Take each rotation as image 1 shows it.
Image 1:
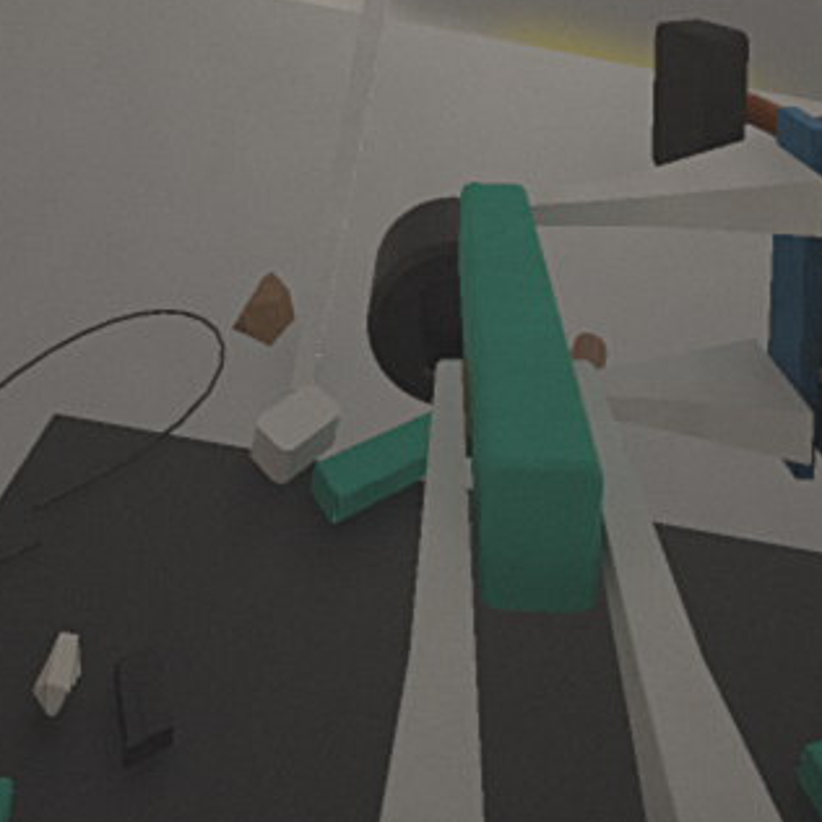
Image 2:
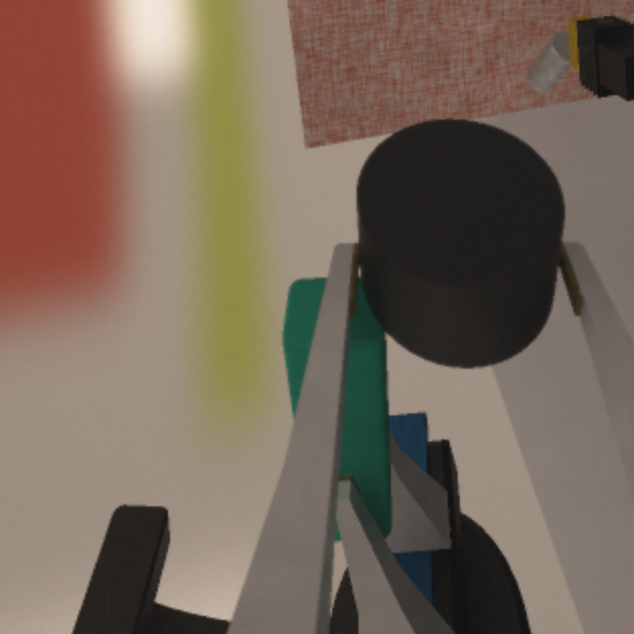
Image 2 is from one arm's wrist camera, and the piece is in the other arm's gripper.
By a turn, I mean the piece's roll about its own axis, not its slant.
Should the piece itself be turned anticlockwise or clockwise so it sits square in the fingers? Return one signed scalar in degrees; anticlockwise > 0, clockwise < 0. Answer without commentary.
+2.1
